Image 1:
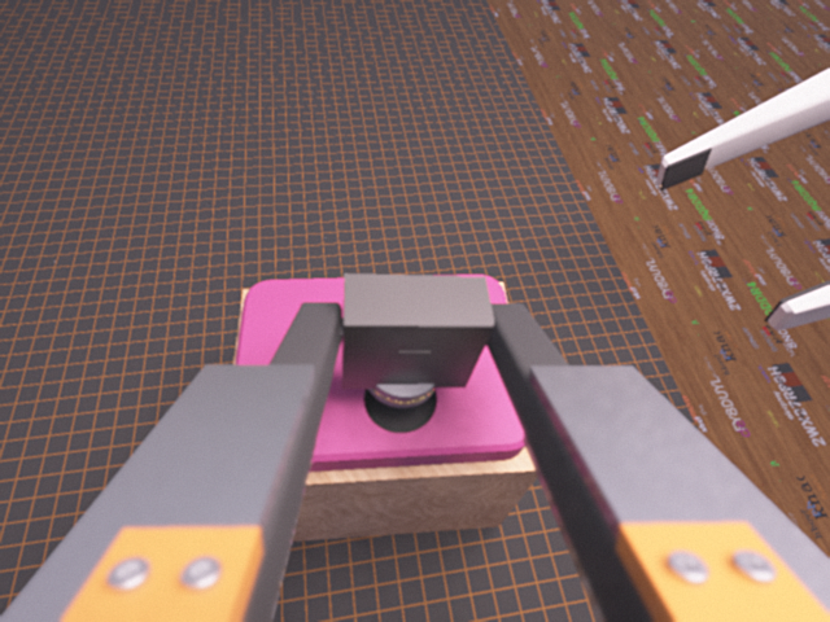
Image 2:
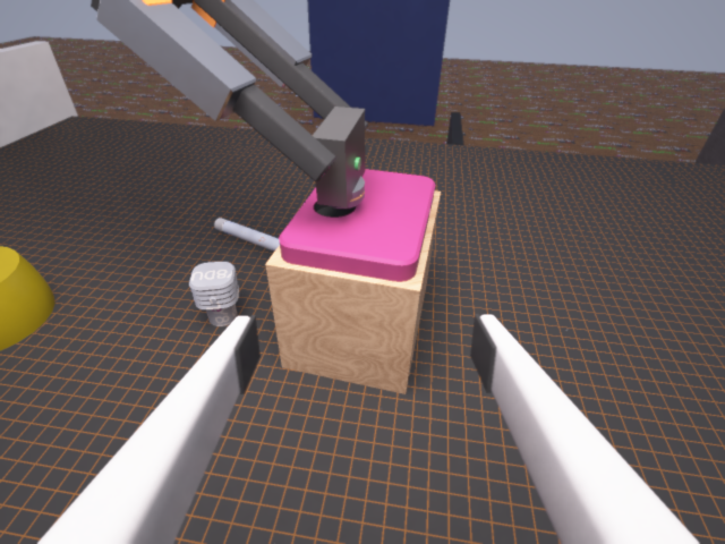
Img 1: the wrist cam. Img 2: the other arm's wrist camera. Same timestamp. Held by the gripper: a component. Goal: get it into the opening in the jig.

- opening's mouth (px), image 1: (400, 398)
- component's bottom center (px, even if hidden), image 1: (400, 374)
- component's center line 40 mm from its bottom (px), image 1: (415, 315)
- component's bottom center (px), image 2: (343, 197)
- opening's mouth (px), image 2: (334, 206)
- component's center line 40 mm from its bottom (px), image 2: (340, 137)
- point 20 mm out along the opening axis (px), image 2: (333, 178)
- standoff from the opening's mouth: 8 mm
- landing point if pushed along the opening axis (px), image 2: (343, 207)
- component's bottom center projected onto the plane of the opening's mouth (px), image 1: (400, 384)
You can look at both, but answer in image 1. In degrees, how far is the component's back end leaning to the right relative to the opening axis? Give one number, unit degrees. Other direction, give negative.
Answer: 4.6
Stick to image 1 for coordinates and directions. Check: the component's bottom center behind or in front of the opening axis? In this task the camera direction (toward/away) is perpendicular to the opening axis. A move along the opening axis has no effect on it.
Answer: behind
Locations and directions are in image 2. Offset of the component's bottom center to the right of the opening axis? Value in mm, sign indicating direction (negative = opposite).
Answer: 6
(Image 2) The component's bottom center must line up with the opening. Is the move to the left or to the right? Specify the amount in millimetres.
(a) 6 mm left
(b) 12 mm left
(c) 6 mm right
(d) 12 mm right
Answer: a
